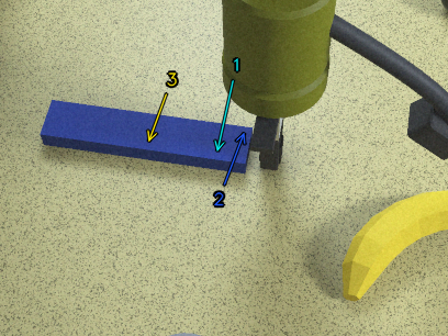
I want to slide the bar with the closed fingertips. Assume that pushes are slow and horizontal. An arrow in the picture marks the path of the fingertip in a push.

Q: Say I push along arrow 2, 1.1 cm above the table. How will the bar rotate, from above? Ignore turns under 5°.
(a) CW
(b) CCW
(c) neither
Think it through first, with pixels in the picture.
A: The push goes from (224, 184) to (243, 133).
In the picture, it goes mostly up.
The center of mass is at (147, 136).
The push's line passes right of the center of mass.
Pushing up, right of the center of mass, turns it counterclockwise.
Answer: b
